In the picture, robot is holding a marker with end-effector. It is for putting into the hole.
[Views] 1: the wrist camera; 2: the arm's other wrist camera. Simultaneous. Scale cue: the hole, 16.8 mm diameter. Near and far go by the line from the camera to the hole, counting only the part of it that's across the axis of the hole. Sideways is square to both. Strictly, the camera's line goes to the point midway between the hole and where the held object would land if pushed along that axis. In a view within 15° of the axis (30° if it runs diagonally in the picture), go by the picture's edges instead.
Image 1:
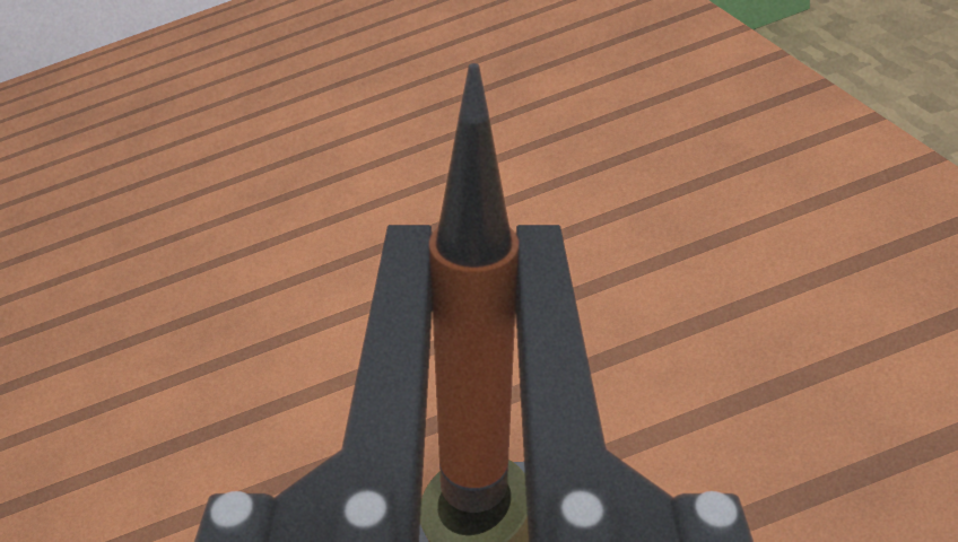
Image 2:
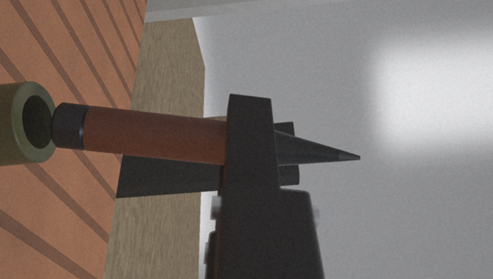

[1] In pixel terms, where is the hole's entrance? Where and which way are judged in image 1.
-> (474, 500)
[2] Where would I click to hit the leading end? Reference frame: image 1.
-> (473, 485)
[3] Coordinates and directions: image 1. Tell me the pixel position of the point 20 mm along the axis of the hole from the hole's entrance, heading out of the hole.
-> (449, 446)
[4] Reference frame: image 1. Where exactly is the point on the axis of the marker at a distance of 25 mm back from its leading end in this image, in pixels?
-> (473, 411)
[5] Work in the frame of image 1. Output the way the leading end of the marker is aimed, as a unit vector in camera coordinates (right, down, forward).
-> [0.00, 0.76, 0.65]
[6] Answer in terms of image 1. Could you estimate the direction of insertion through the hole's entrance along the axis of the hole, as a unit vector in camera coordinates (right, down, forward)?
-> [0.25, 0.73, 0.63]
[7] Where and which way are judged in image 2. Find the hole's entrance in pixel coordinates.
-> (38, 122)
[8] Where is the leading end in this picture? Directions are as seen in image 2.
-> (58, 124)
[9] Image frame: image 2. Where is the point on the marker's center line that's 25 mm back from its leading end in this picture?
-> (139, 133)
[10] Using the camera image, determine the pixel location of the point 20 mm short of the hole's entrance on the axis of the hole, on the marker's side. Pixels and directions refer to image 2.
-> (100, 116)
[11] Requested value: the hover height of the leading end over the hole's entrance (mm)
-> 5.8
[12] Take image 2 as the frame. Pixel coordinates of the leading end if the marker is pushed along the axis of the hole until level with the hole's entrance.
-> (40, 126)
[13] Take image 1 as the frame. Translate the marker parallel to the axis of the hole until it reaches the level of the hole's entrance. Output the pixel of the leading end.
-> (480, 500)
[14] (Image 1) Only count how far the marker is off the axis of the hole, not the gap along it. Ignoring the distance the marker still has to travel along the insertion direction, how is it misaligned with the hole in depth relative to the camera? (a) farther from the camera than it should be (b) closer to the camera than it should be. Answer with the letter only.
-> b
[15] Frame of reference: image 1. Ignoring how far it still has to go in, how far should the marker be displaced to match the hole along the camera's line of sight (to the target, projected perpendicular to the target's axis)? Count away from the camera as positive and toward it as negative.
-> +0.7 mm
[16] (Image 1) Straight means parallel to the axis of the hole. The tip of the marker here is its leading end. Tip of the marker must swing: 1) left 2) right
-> 2
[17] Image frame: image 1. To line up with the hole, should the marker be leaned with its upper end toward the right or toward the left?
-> Its upper end should be leaned toward the left.
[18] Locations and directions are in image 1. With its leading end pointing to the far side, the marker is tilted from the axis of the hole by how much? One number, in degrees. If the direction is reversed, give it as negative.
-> 5
